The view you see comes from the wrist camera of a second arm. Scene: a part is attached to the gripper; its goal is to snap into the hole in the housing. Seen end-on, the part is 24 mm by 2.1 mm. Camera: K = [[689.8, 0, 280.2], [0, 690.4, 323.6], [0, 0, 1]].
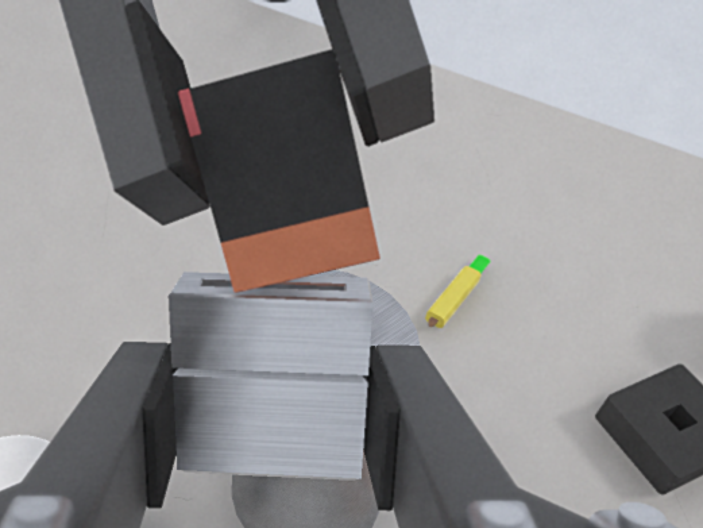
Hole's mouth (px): (272,284)
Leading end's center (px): (306,275)
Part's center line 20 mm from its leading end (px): (275,151)
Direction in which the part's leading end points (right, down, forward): [0.25, 0.93, 0.27]
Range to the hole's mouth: 12.1 cm
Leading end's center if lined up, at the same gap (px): (272,260)
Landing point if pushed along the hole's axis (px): (306,301)
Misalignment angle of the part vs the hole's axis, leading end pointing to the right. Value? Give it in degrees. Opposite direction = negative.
15
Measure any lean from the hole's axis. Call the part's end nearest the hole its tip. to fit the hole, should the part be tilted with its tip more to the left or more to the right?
left
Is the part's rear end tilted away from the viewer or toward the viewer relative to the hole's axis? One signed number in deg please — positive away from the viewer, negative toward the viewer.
6
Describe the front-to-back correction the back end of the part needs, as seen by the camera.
Leaning toward the camera
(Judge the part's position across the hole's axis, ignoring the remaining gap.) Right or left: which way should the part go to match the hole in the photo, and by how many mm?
Left, 5.7 mm
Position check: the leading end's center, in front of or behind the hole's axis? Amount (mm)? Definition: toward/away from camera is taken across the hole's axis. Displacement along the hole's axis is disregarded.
8.1 mm in front
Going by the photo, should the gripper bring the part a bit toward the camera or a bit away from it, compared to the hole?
A bit away from the camera, 8.1 mm.
